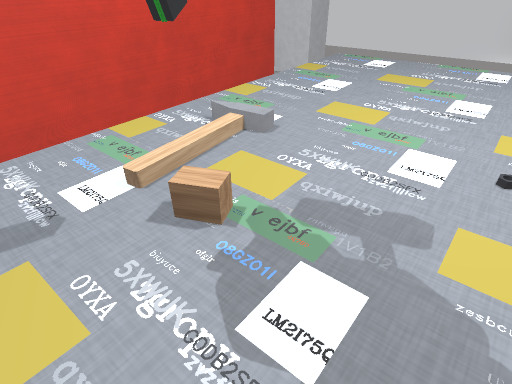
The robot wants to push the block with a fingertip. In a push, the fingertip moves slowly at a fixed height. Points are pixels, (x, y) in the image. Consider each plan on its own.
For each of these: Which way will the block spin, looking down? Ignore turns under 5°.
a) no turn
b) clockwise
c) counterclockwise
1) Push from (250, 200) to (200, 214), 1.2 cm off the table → b
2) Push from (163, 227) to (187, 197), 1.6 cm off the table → b
